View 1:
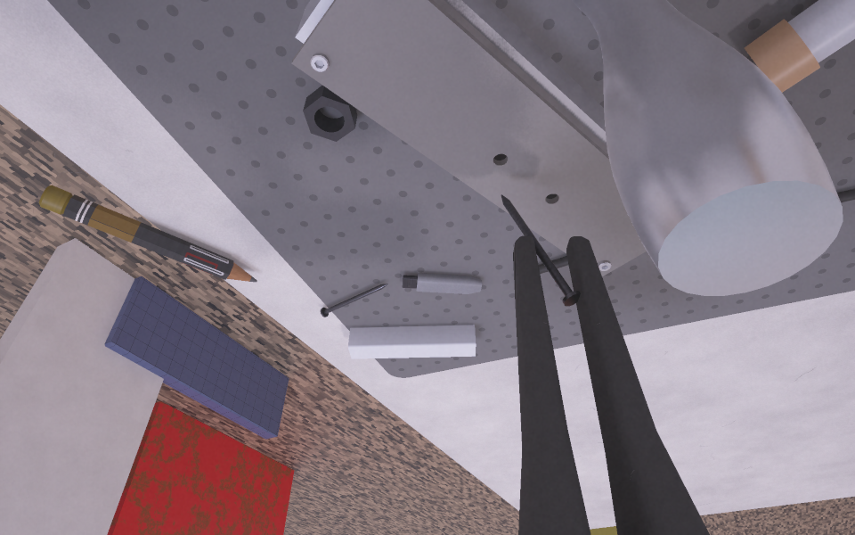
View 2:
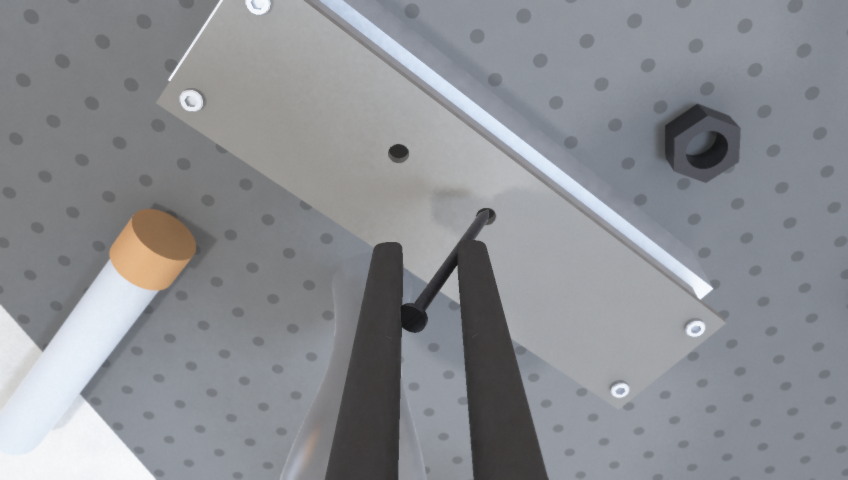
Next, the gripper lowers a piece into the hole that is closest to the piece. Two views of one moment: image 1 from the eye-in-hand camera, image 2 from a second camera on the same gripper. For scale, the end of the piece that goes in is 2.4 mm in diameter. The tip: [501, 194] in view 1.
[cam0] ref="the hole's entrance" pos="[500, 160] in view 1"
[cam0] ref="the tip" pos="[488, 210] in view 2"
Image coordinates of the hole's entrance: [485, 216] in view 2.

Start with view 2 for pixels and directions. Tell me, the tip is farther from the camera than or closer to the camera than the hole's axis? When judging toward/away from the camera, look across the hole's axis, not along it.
Closer
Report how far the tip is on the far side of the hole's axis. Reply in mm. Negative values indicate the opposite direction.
-6.5
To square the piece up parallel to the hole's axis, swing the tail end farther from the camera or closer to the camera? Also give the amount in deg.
Farther, 6°
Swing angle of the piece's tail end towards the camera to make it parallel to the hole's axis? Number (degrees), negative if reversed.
-6
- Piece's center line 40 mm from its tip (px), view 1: [568, 293]
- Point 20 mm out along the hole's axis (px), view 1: [506, 204]
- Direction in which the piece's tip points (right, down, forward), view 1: [-0.37, -0.73, 0.58]
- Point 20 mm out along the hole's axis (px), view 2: [493, 265]
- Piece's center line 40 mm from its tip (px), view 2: [416, 311]
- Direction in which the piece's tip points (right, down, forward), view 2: [0.37, -0.46, 0.81]
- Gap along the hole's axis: 8.7 mm
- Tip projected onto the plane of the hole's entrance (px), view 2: [485, 190]
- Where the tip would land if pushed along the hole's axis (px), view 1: [499, 176]
